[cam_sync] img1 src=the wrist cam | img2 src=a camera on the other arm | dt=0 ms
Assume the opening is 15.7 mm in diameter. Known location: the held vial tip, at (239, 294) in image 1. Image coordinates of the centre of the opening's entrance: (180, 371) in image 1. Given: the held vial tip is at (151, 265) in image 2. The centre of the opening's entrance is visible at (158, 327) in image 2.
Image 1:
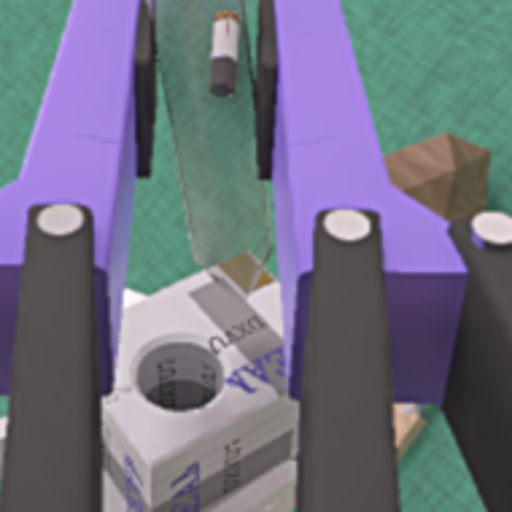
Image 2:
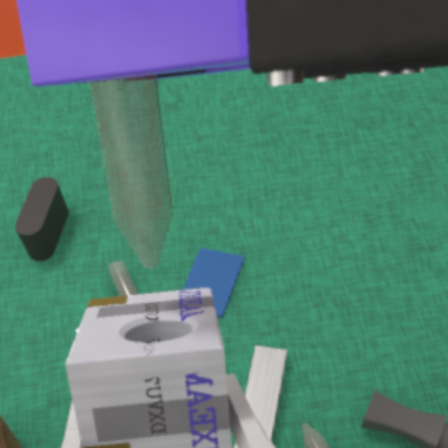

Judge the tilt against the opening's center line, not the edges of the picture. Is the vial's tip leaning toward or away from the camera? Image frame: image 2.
It's leaning away from the camera.
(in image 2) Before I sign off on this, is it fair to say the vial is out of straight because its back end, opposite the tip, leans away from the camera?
No
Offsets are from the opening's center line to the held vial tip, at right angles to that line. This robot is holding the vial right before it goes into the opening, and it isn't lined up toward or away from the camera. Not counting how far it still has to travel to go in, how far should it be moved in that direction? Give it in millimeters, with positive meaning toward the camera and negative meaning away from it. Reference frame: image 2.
+12.7 mm
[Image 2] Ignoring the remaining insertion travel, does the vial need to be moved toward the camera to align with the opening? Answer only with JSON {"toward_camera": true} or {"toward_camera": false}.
{"toward_camera": true}
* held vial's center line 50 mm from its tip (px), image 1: (206, 68)
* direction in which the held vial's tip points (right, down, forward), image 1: [0.13, 0.79, 0.60]
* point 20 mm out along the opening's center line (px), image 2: (147, 239)
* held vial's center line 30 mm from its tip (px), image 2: (131, 132)
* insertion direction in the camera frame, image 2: [0.08, 0.91, 0.41]
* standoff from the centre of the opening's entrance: 11.2 mm
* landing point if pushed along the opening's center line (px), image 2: (156, 310)
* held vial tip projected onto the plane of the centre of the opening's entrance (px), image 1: (237, 339)
